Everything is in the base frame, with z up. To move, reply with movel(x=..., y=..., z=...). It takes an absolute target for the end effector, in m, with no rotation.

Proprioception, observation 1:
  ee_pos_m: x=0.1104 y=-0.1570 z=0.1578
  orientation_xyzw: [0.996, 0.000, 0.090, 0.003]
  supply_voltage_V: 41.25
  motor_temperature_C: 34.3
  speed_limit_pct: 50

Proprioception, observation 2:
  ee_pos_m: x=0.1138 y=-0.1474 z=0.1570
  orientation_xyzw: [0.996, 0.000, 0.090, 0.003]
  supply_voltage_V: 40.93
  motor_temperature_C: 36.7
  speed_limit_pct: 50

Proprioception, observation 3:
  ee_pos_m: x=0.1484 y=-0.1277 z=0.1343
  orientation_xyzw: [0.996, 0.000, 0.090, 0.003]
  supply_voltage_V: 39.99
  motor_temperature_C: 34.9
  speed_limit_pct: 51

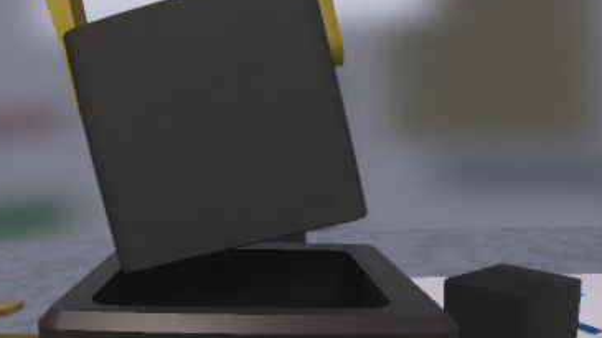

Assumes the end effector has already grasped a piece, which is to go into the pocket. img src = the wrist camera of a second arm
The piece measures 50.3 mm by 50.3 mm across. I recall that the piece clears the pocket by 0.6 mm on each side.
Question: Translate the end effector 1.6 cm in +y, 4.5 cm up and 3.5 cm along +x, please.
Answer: movel(x=0.1834, y=-0.1117, z=0.1793)

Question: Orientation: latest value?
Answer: [0.996, 0.000, 0.090, 0.003]
